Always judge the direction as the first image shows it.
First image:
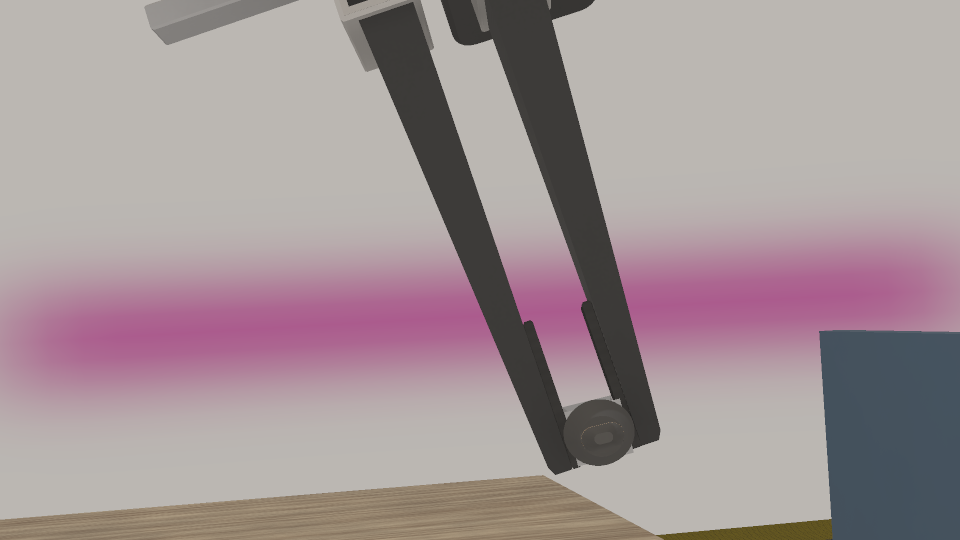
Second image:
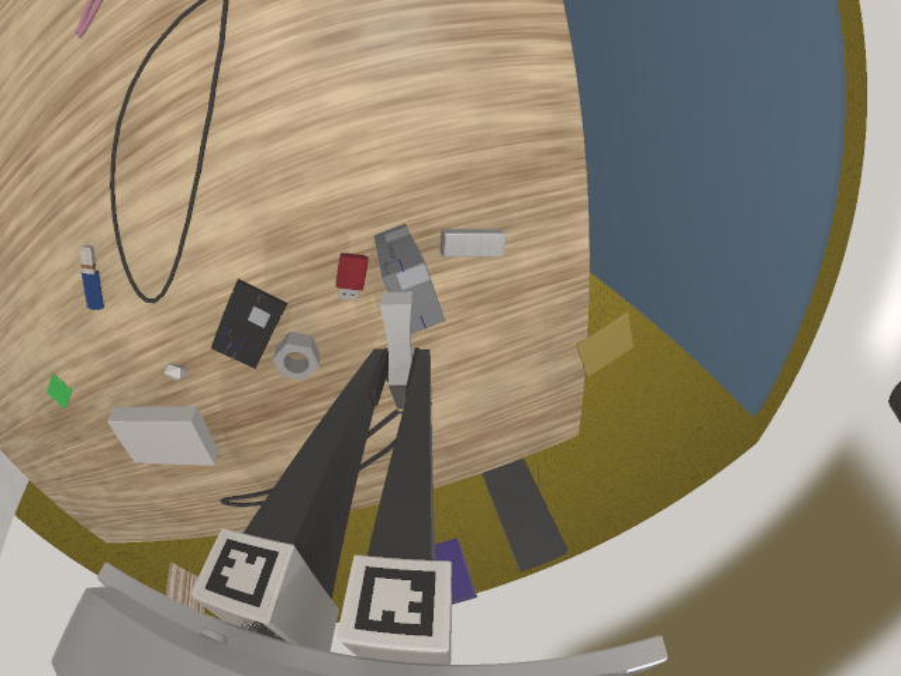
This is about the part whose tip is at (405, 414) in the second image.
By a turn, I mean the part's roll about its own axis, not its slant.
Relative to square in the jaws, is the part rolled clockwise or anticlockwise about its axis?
clockwise

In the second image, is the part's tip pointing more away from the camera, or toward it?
away
